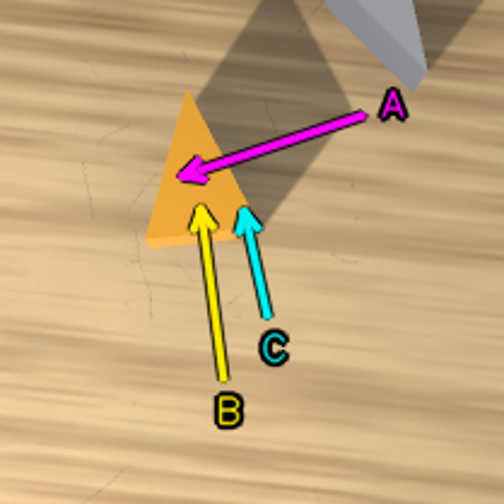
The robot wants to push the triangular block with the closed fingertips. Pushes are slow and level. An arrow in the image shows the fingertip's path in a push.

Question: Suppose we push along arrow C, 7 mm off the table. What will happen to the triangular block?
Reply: It slides, and turns counterclockwise by about 40° (seen from above).
